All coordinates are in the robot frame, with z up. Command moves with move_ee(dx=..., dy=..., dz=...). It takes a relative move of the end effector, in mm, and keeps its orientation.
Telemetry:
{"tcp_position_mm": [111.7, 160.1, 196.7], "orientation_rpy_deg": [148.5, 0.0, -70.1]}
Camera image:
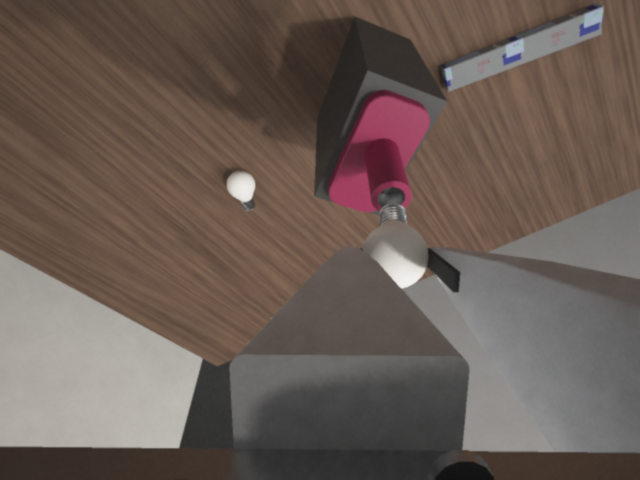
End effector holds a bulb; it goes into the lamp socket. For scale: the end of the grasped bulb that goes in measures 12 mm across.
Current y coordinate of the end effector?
160.1 mm
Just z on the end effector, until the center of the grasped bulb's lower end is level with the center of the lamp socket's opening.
move_ee(dx=0.0, dy=0.0, dz=-9.0)
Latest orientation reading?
[148.5, 0.0, -70.1]
